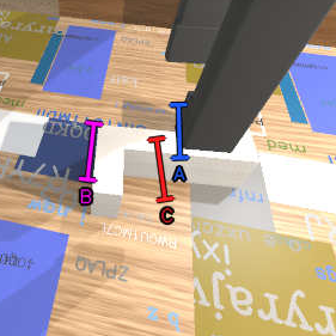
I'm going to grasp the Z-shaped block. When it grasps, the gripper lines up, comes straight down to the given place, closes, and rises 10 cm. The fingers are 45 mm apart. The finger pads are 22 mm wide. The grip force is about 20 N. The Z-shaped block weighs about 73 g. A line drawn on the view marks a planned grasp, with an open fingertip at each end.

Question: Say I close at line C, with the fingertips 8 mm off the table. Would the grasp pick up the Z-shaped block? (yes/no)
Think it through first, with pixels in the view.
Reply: Open fingertips: (165, 199) and (156, 139)
Way in: clear.
The fingers overlap it by 24 mm from their tips.
Width at the pads: 16 mm
Once gripped, the pads press on it head-on.
Weight: about 73 g
Center of mass: (169, 156), 5 mm horizontally from the middle of where it's gripped
The pads can hold that.
Answer: yes
